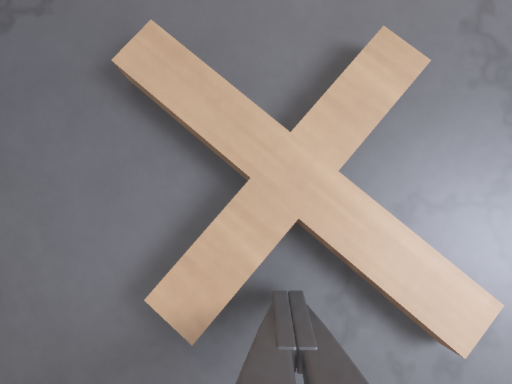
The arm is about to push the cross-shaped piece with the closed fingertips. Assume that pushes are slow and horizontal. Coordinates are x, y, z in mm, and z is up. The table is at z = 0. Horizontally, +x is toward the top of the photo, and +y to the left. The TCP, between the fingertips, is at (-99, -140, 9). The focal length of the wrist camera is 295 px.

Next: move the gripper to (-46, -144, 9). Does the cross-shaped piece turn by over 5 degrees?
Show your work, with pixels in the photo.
The push goes from (287, 300) to (295, 161).
In the photo, it goes mostly up.
The center of mass is at (292, 178).
The push's line passes through the center of mass.
Pushing up, through the center of mass, slides it with almost no turn.
Answer: No
